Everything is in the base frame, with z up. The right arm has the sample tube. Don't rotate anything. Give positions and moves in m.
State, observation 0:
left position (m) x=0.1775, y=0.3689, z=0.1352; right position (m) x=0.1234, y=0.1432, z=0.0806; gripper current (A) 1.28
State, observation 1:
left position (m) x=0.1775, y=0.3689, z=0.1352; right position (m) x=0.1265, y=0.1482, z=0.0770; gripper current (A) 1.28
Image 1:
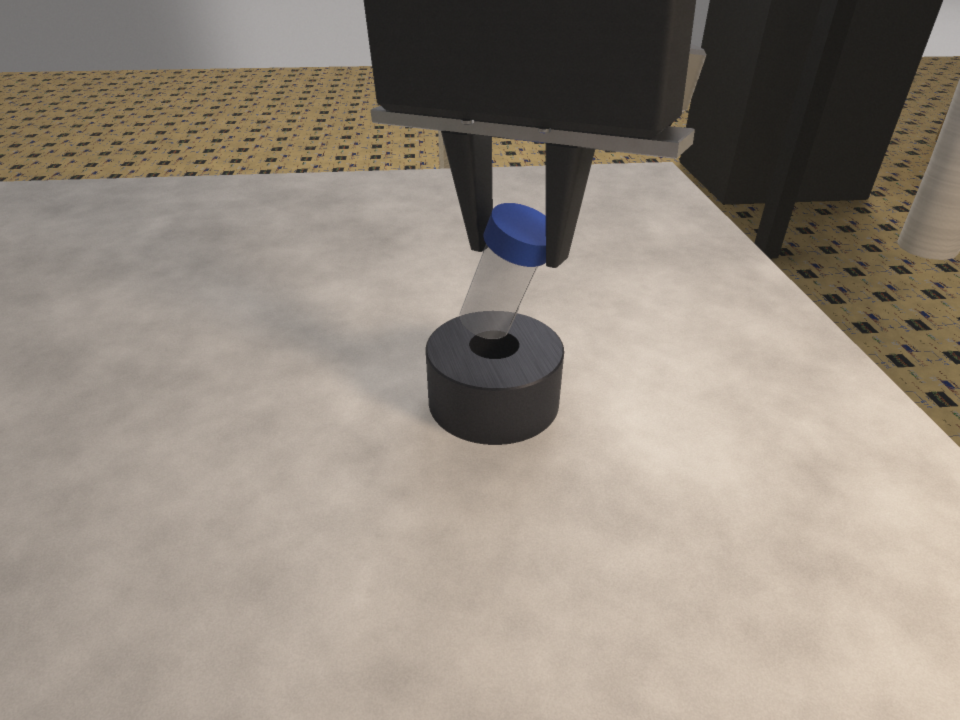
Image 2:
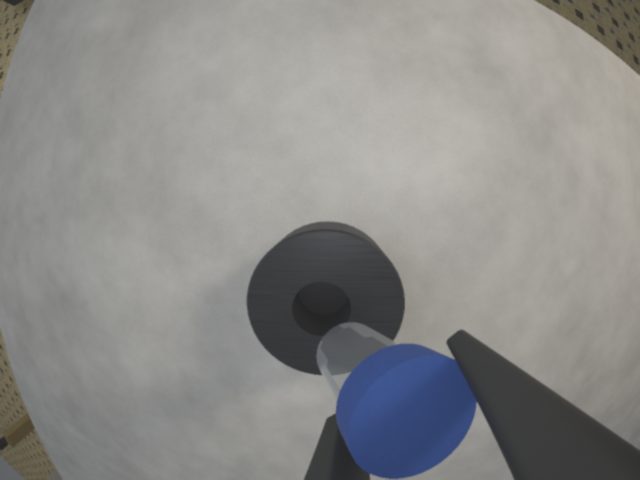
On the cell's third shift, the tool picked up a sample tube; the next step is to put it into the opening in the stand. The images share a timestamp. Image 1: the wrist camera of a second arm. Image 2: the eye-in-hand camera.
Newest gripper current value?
1.28 A
